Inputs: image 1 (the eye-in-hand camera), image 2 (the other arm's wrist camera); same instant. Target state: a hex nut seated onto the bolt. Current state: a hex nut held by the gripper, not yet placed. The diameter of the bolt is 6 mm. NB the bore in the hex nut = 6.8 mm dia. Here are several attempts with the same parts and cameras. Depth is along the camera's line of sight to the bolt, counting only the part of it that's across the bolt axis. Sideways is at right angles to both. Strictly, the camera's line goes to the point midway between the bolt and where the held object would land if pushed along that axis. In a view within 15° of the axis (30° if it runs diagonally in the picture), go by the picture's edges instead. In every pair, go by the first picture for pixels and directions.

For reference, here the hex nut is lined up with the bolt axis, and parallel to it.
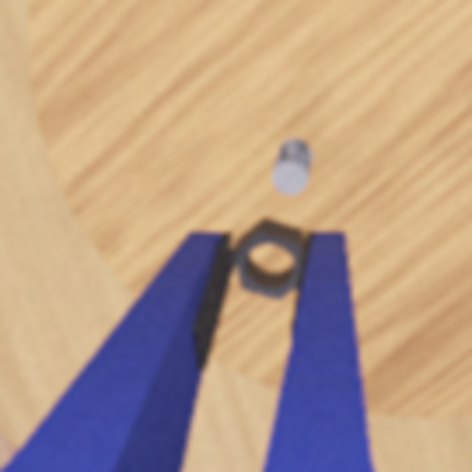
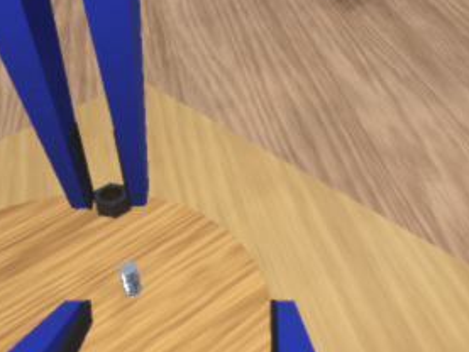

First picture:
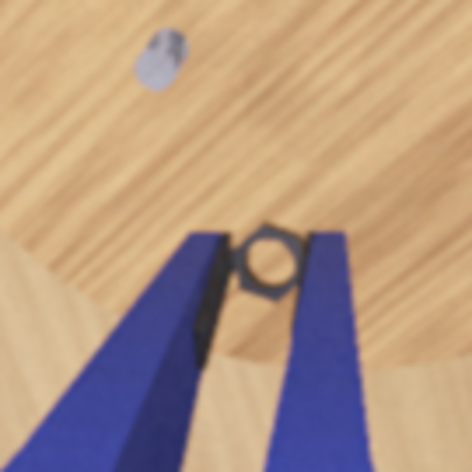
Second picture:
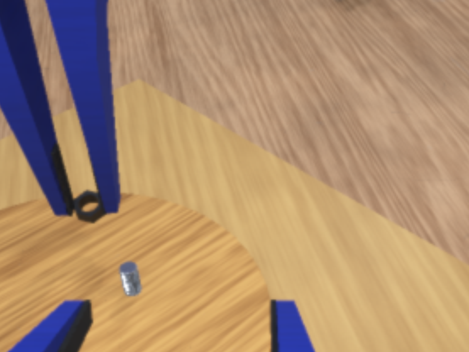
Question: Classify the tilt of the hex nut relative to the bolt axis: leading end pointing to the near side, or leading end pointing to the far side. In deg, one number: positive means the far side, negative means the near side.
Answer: 17

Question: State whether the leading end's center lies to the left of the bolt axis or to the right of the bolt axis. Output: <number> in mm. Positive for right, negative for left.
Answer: 24.6

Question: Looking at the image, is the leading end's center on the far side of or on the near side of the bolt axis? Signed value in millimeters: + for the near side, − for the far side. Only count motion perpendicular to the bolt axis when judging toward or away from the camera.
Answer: -19.5

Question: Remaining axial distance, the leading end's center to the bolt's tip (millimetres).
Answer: 1.8 mm

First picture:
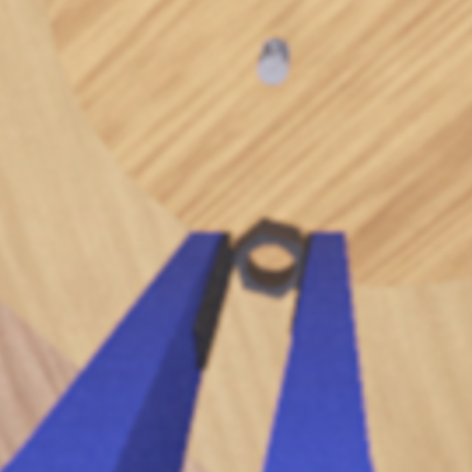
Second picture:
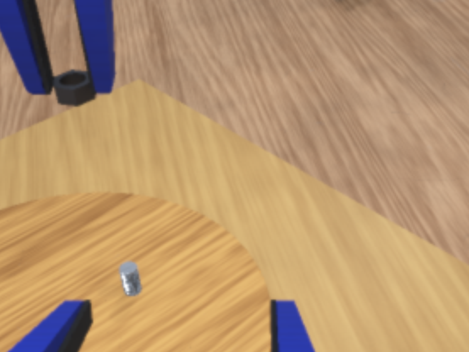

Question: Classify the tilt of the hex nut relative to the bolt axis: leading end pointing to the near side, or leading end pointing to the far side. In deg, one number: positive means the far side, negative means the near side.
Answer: 0

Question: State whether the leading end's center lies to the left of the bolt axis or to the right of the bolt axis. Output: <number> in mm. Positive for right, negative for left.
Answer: 4.4

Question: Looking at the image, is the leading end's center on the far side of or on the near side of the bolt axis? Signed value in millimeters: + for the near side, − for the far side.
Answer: -1.9

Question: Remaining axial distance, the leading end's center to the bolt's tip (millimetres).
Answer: 60.0 mm

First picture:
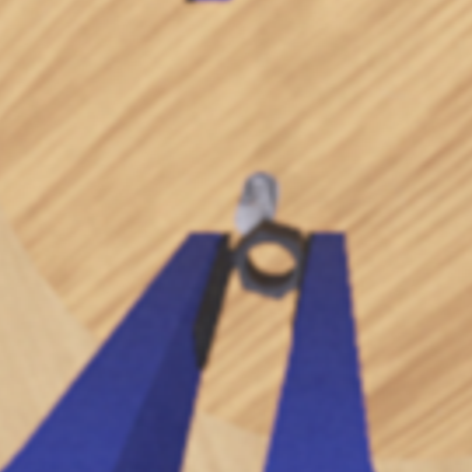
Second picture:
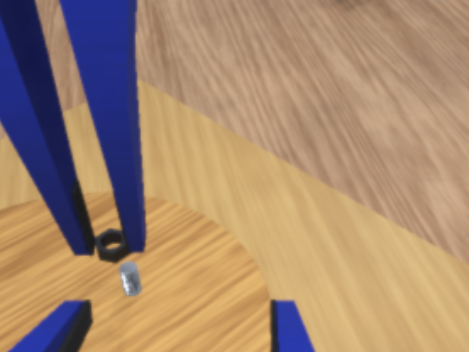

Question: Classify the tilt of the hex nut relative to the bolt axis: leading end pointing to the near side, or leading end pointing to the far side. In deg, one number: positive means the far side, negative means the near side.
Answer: 5

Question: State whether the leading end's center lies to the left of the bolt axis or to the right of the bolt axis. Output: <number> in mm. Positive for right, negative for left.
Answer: 3.7

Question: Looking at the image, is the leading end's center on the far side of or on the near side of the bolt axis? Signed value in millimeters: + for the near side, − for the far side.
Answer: -0.6

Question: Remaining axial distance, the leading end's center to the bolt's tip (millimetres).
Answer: 5.9 mm
